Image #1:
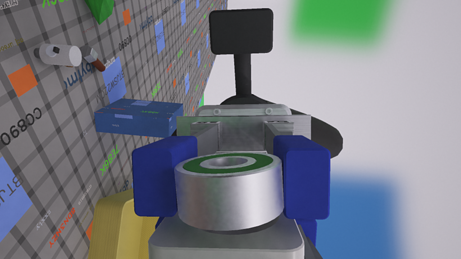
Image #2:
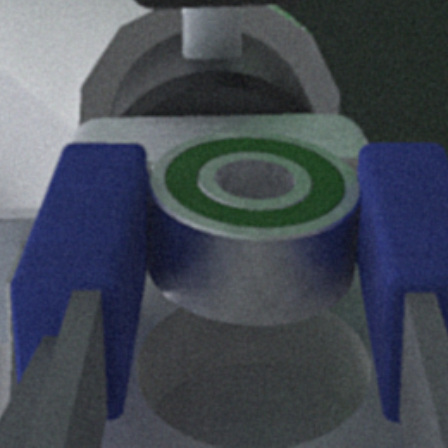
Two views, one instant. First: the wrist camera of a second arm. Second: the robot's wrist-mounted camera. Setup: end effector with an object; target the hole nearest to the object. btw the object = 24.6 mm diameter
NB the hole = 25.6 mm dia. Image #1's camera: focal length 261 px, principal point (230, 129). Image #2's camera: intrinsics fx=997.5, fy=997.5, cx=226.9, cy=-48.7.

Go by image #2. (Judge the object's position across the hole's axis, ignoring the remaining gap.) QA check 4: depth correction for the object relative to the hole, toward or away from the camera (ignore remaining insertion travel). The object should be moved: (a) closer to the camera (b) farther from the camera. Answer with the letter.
a
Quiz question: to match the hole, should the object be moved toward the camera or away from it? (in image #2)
Toward it
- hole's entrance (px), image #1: (232, 212)
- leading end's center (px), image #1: (231, 205)
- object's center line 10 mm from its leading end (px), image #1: (228, 164)
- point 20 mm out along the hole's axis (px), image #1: (231, 141)
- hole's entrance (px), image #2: (253, 361)
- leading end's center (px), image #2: (250, 259)
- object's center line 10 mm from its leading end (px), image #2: (254, 183)
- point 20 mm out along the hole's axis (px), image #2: (252, 199)
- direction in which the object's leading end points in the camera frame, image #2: [-0.05, 0.96, 0.28]
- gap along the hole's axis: 6 mm
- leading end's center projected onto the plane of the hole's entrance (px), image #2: (250, 302)
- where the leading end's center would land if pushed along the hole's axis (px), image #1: (231, 229)
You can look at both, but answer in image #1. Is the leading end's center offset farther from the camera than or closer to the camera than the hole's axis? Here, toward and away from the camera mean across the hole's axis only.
closer
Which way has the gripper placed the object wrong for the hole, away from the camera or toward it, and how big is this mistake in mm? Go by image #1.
Toward the camera, 10 mm.
